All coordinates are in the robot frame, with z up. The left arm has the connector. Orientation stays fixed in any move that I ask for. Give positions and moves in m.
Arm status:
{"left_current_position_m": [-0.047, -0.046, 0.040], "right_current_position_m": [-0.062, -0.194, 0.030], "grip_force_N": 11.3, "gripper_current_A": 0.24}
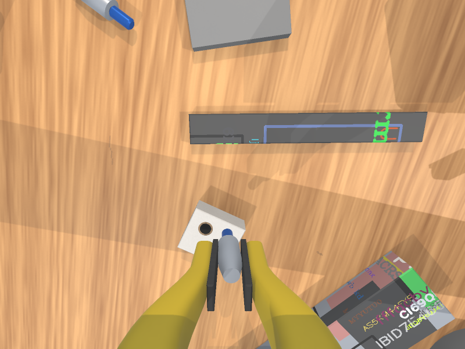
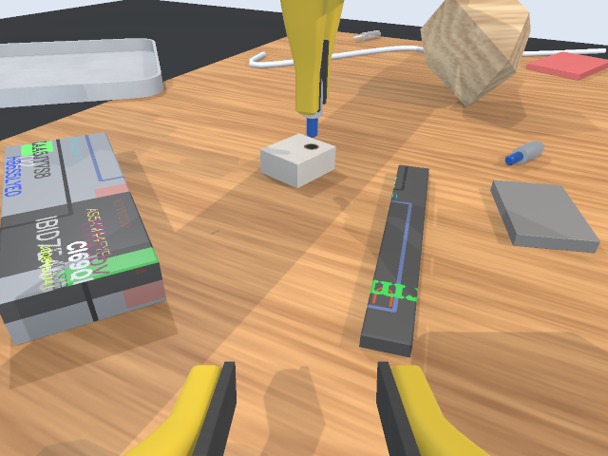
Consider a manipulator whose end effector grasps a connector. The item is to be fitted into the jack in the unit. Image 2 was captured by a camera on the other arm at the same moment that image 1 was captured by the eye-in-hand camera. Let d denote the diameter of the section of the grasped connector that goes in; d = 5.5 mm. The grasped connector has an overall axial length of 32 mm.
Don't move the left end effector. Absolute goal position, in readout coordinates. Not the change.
[-0.047, -0.046, 0.040]
